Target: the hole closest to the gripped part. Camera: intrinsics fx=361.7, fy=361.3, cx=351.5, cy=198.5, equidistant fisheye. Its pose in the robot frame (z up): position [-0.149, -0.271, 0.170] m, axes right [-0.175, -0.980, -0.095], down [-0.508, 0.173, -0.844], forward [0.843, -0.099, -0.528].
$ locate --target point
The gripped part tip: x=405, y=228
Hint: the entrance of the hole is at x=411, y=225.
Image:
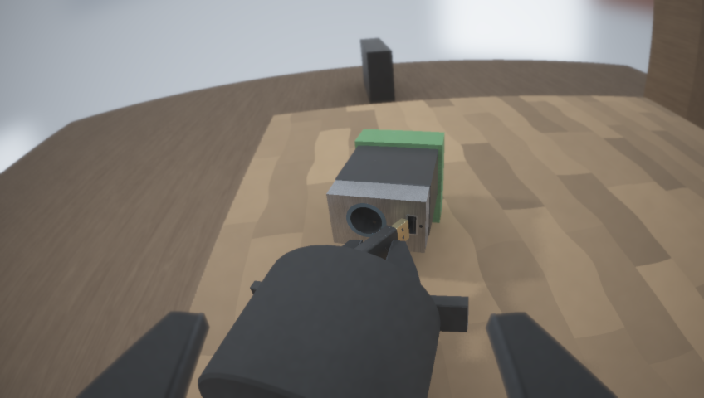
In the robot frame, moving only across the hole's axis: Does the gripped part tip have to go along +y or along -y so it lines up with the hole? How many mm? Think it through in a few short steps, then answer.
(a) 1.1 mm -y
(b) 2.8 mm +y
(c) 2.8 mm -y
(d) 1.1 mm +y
Move right ≈ 3.0 mm, along [-0.45, -0.87, -0.22]
Move farther from the camera ≈ -0.8 mm, along [0.10, 0.20, -0.97]
y: 3.0 × -0.87 + -0.8 × 0.2 = -2.8 mm
=> c
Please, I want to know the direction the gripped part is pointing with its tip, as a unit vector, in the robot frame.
[0.61, -0.79, -0.06]
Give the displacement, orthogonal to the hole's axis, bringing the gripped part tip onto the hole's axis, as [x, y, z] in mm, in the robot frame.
[-1.4, -2.7, 0.1]
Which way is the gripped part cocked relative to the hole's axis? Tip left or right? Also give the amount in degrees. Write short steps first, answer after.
Tip at x=405, y=228
20 mm back along its center line: x=383, y=245
If it were straight, that would be at x=398, y=250
The difference has a component of 16.2 px left
At about 1.9 px/mm, that's 16.2 / 1.9 = 8.5 mm
Its back end leans asin(8.5 / 20) = 25° that way, so its tip points right
=> Right, 25°
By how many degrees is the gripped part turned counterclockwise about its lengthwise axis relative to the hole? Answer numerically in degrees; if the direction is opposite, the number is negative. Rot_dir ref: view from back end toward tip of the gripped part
6
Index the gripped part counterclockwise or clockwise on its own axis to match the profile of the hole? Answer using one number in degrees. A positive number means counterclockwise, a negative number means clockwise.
-6
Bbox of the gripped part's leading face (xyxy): [401, 217, 409, 238]
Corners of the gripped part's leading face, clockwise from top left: x=401, y=217, x=408, y=219, x=409, y=238, x=403, y=236
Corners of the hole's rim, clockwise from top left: x=407, y=216, x=416, y=216, x=416, y=234, x=407, y=233
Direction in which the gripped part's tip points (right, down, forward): [0.67, -0.40, 0.62]
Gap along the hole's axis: 3.1 mm
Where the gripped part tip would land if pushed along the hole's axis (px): x=406, y=224
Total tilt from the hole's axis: 25°
